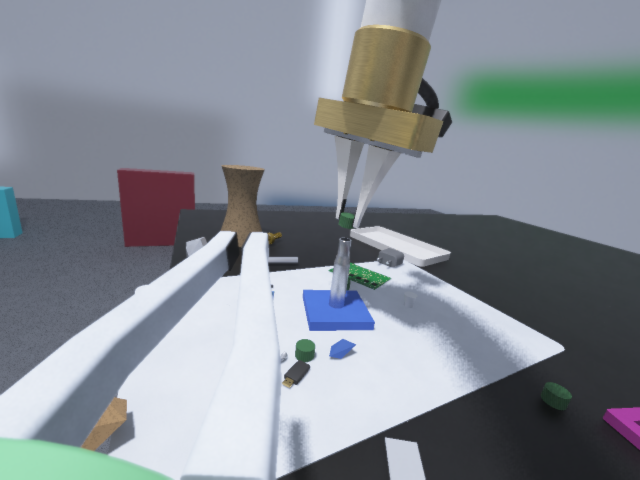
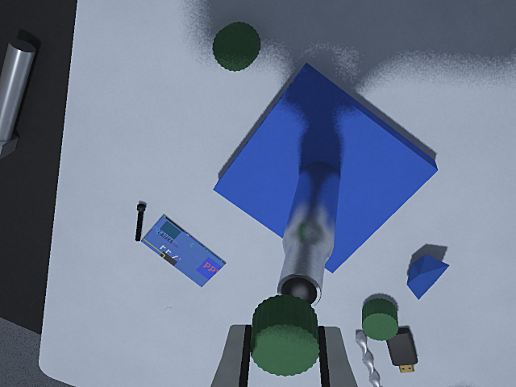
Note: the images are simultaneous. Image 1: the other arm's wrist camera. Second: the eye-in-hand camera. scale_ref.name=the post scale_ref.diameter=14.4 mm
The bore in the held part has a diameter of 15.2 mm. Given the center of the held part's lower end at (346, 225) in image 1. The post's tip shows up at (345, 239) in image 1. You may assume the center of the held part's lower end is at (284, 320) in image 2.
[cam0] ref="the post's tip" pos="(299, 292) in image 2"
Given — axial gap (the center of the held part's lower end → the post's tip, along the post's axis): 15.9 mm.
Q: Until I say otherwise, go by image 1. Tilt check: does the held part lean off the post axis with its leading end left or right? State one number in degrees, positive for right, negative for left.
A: -6

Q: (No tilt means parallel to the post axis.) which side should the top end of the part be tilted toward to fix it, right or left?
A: left

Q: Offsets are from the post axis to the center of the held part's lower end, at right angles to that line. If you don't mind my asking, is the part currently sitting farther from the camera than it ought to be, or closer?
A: farther

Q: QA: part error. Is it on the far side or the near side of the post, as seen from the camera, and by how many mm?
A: Far side, 2.8 mm

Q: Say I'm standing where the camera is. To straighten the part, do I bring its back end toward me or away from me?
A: Away

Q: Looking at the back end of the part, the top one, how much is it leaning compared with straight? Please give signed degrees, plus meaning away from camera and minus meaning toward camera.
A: -5°
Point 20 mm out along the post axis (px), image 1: (347, 222)
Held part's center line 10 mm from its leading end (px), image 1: (348, 217)
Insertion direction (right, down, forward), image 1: [-0.11, 0.95, 0.30]
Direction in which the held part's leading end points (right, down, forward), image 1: [-0.20, 0.90, 0.39]
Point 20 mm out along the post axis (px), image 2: (291, 335)
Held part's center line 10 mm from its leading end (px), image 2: (284, 344)
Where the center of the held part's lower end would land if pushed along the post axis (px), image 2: (291, 287)
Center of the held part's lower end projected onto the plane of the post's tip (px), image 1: (344, 238)
